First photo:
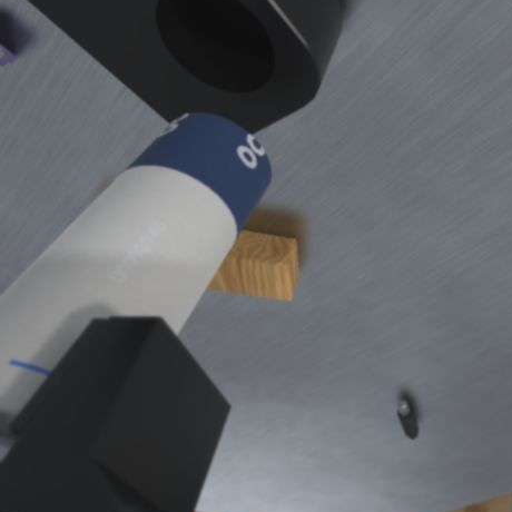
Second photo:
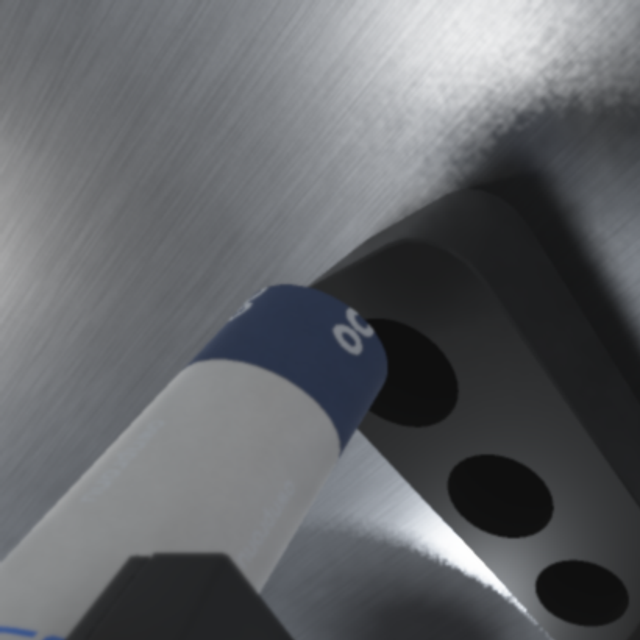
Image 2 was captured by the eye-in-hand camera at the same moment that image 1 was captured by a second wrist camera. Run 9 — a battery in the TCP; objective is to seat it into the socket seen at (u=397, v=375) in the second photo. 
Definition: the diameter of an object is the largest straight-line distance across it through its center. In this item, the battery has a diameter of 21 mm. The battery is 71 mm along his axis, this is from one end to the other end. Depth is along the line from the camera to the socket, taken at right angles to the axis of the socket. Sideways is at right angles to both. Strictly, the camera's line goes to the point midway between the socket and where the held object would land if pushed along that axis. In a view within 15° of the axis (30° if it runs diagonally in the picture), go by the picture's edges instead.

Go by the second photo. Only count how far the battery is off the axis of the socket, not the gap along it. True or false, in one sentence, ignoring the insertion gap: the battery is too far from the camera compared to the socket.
False, it is not too far from the camera.
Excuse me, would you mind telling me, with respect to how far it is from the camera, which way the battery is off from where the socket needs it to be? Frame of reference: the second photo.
Too near the camera
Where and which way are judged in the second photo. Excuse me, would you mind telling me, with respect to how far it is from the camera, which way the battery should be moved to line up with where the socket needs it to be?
Farther from the camera
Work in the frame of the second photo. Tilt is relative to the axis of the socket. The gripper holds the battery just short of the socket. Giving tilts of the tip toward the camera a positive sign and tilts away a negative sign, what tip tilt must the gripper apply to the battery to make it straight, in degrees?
-2°
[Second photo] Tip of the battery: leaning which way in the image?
Left
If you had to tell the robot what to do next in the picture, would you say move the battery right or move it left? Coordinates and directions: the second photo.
I'd say move it right.
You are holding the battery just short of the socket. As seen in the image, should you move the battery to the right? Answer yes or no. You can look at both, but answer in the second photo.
Yes
